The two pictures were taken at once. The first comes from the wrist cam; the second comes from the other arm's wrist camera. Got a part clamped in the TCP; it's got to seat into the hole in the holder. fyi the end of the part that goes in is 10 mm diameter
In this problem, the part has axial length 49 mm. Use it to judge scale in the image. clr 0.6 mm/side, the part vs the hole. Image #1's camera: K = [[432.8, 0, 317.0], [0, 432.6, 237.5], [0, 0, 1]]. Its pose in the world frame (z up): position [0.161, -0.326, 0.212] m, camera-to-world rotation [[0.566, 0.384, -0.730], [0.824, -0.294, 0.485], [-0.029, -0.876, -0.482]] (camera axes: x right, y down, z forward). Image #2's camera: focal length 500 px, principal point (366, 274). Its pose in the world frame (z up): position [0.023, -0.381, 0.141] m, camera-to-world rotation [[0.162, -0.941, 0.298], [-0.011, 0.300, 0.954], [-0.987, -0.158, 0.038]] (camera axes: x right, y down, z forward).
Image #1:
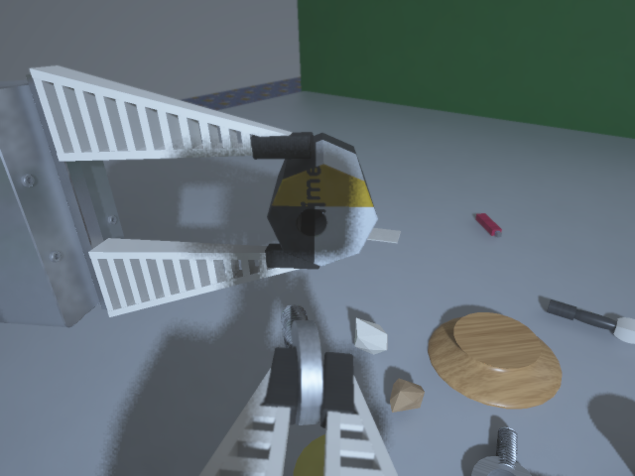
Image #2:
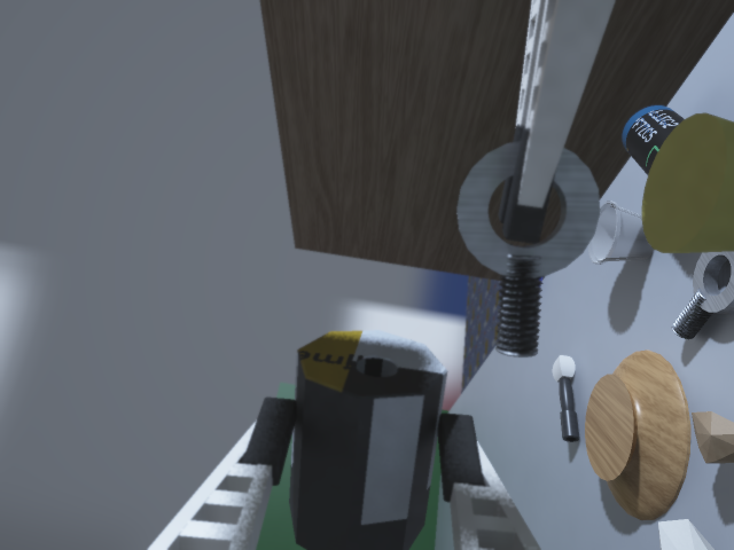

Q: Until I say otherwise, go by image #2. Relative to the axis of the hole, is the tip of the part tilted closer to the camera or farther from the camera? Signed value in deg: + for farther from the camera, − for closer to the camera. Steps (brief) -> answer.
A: Tip at (516, 351)
20 mm back along its center line: (521, 268)
If it were straight, that would be at (531, 271)
The difference has a component of 3.6 px farther from the camera
At about 1.2 px/mm, that's 3.6 / 1.2 = 3.0 mm
Its rear end leans asin(3.0 / 20) = 9° that way, so its tip points closer to the camera
Answer: -9
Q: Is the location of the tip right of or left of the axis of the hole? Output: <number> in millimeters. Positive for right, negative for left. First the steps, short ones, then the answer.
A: Tip at (516, 351), hole at (376, 366)
Gap along the axis ≈ 12.1 mm
Pushed straight in, it lands at (507, 396)
Its miss has a component of 133.7 px right
Scale that way ≈ 4.0 px/mm
Offset = 133.7 / 4.0 = 33.4 mm
Answer: 33.4
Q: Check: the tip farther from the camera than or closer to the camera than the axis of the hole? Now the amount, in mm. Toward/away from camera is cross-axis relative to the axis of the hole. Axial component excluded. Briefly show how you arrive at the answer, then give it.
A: Image #2: tip at (516, 351), hole at (376, 366)
Image #1: tip at (293, 315), hole at (311, 223)
Let g be the gap along the axis, d the offset away from image #2's camera, and s the offset to the right in image #2
s ≈ 33.4 mm
In image #2 it looks 6.9 mm out along the axis: 0.89 g + 0.45 d - 0.06 s = 6.9
In image #1 it looks -6.0 mm across the axis (right is positive): 1.0 d - 0.06 s = -6.0
Solving: g = 12.0 mm, d = -4.0 mm
Answer: Closer, 4.0 mm
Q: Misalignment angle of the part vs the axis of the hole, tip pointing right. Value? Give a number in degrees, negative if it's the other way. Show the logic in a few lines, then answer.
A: Tip at (516, 351)
20 mm back along its center line: (521, 268)
If it were straight, that would be at (531, 271)
The difference has a component of 9.0 px left
At about 4.54 px/mm, that's 9.0 / 4.54 = 2.0 mm
Its rear end leans asin(2.0 / 20) = 6° that way, so its tip points right
Answer: 6
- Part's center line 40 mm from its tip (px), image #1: (307, 385)
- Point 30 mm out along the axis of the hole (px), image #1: (310, 262)
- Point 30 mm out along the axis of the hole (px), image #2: (388, 256)
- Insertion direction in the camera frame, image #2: [-0.09, 0.95, 0.29]
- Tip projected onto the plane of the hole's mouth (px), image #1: (294, 297)
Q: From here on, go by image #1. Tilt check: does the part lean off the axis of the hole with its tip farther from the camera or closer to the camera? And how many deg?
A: Farther, 5°
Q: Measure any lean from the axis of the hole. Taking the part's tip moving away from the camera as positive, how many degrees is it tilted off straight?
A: 5°
